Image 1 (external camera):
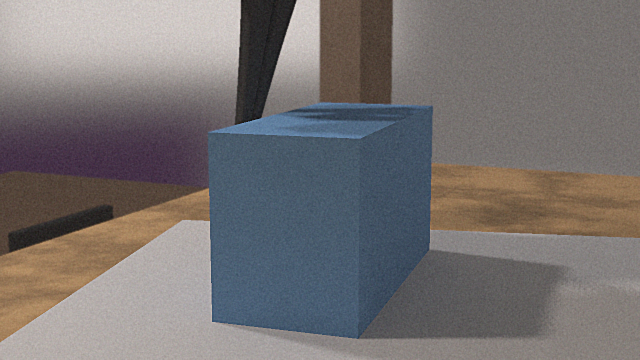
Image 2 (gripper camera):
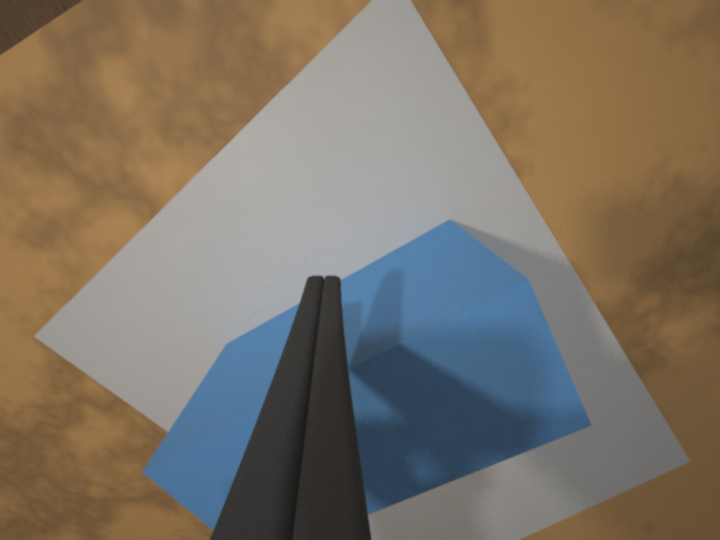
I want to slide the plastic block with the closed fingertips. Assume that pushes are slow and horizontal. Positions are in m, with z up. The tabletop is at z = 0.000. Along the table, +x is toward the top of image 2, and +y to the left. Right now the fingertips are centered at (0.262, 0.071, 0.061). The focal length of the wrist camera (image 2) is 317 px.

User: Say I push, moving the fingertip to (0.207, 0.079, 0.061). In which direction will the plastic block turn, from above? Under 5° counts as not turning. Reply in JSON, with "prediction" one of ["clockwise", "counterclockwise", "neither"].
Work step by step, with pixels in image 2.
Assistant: The push goes from (324, 281) to (309, 414).
In image 2, it goes mostly down.
The center of mass is at (360, 373). Projected to the push's height, it's at (360, 413).
The push's line passes left of the center of mass.
Pushing down, left of the center of mass, turns it counterclockwise.
Answer: {"prediction": "counterclockwise"}
